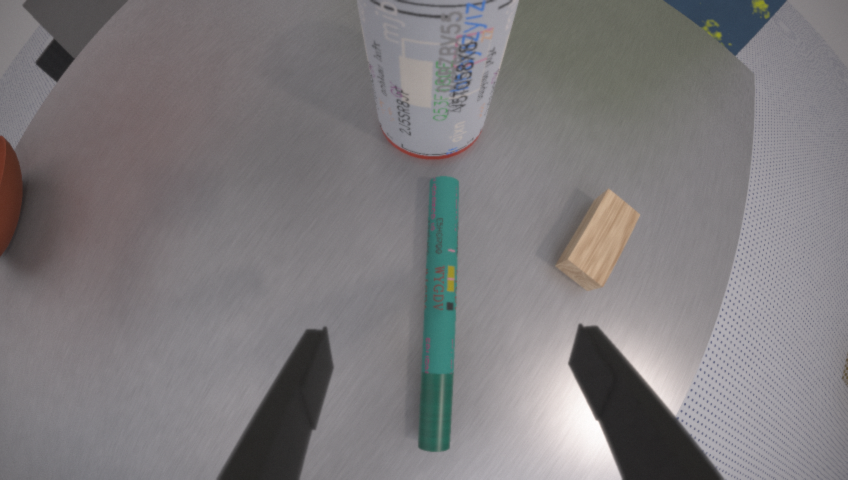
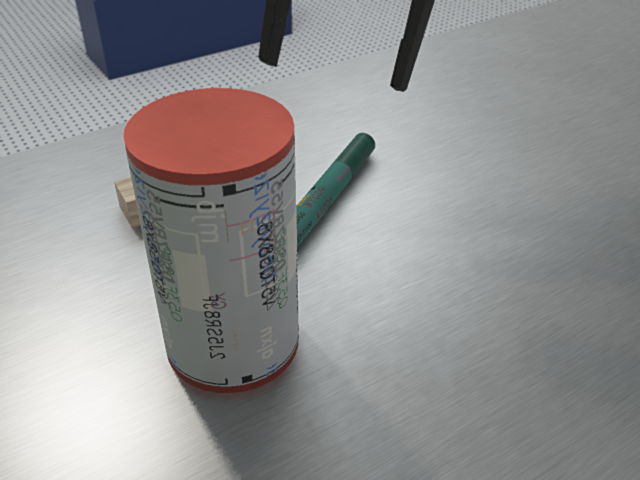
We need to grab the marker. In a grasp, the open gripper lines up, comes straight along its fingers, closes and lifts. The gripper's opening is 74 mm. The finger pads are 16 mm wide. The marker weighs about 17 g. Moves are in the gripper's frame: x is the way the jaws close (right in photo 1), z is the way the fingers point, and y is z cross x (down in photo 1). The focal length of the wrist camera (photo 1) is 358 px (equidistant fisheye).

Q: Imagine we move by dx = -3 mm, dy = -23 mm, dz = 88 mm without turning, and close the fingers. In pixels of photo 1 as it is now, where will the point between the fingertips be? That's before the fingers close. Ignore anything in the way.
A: (435, 198)

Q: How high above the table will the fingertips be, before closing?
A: 23 mm

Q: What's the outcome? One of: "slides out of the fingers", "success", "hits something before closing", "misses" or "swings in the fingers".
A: misses
